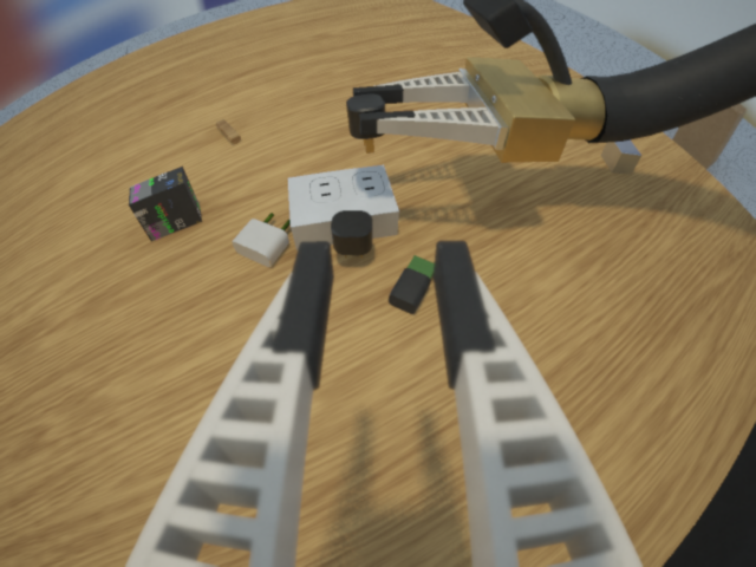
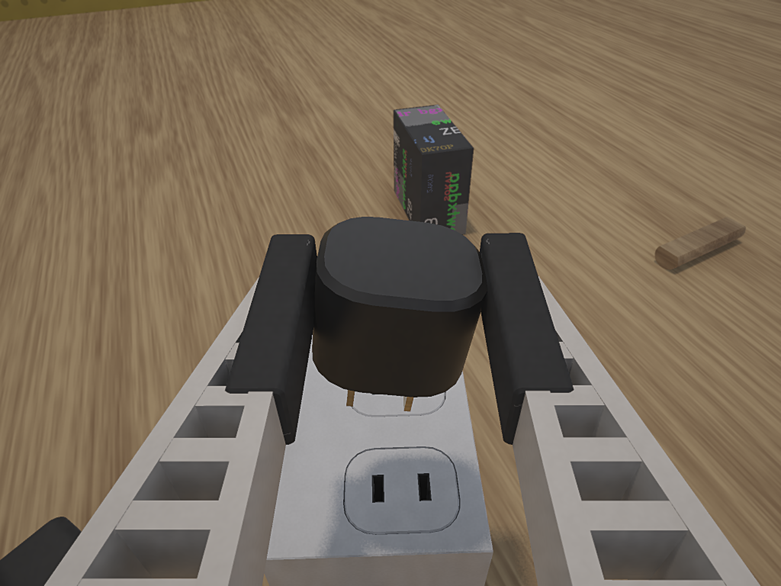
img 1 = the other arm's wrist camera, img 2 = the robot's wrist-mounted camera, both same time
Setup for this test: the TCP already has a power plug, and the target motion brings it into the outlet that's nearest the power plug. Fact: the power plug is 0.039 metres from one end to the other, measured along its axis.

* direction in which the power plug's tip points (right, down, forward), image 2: [-0.13, 0.77, 0.62]
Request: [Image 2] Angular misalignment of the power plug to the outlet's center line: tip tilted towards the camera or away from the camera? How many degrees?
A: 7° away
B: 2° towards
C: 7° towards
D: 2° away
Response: B
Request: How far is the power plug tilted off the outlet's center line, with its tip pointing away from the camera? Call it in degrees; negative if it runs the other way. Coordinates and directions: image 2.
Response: -2
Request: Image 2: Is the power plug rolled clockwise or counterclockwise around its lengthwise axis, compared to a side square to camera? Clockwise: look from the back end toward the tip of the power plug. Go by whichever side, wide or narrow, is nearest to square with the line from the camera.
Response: counterclockwise
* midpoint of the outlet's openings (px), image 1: [368, 183]
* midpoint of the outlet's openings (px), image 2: [401, 487]
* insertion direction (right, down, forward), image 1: [-0.01, 0.55, 0.83]
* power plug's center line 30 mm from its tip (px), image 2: [396, 295]
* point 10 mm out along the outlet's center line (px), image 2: [401, 468]
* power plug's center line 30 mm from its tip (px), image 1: [366, 113]
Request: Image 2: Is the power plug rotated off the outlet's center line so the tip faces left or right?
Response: left
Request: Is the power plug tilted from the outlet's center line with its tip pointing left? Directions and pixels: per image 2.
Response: yes
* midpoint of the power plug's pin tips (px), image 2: [378, 398]
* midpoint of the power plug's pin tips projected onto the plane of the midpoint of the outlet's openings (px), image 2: [382, 488]
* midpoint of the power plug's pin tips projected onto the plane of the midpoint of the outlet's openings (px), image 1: [369, 187]
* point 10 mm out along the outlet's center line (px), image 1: [368, 174]
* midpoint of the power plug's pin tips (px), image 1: [369, 149]
